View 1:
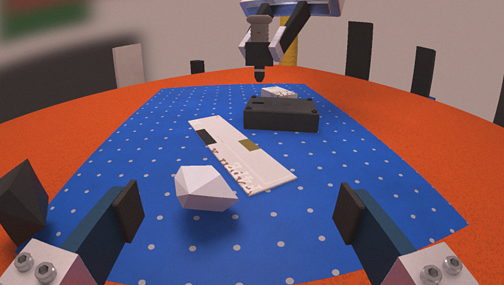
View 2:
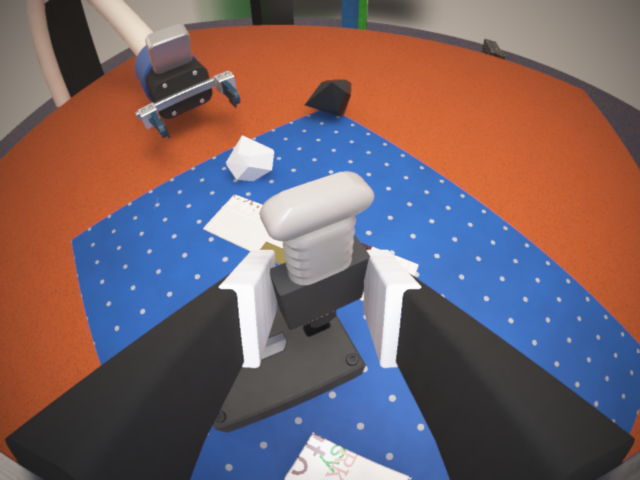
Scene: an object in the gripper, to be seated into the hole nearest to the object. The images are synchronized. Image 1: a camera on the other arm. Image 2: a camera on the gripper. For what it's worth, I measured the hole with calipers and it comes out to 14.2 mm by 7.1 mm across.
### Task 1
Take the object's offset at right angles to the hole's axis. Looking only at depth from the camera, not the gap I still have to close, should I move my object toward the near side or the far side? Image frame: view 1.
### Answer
Toward the near side.

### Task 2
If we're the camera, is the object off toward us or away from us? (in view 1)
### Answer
away from us

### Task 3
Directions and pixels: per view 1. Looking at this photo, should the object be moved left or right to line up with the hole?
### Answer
It should be moved left.
